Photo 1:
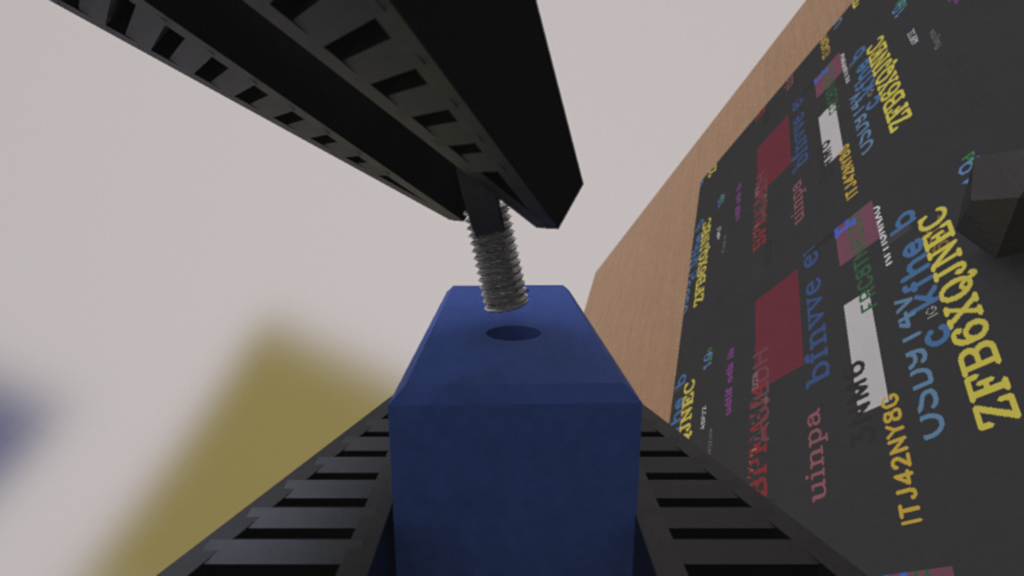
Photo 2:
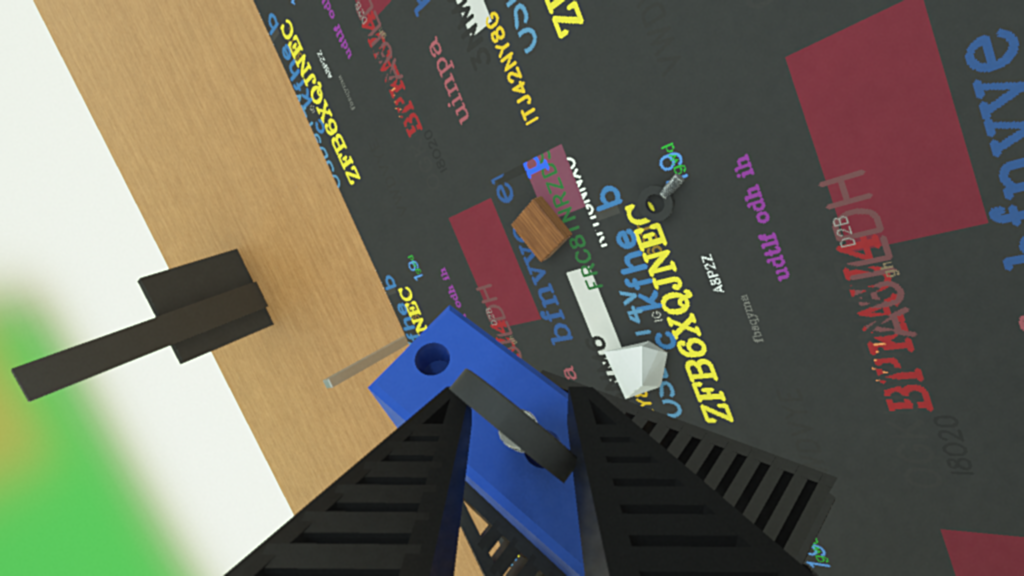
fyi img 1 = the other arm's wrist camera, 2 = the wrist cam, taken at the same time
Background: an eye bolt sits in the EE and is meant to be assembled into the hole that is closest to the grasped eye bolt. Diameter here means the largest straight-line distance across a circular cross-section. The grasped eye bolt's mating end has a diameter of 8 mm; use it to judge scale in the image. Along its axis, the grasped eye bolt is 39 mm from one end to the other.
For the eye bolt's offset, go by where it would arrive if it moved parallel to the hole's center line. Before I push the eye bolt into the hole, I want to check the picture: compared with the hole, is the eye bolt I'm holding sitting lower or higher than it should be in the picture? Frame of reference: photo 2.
higher

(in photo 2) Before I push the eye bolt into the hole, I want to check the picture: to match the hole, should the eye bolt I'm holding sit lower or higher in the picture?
lower

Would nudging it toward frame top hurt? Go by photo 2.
Yes

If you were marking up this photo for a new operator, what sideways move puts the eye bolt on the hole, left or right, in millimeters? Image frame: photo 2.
Right, 4.3 mm

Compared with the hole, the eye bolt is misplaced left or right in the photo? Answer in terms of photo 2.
Left

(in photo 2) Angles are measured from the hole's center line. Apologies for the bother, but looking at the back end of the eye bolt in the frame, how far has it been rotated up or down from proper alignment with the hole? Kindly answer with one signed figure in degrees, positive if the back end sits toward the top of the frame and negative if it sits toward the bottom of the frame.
-11°

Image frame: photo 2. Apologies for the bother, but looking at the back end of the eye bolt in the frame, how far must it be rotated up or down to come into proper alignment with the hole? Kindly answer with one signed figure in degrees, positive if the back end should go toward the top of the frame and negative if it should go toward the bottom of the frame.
+11°

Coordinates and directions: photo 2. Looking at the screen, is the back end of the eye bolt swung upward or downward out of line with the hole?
downward

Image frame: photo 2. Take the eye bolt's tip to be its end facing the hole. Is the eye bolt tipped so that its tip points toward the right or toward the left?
Its tip points toward the right.
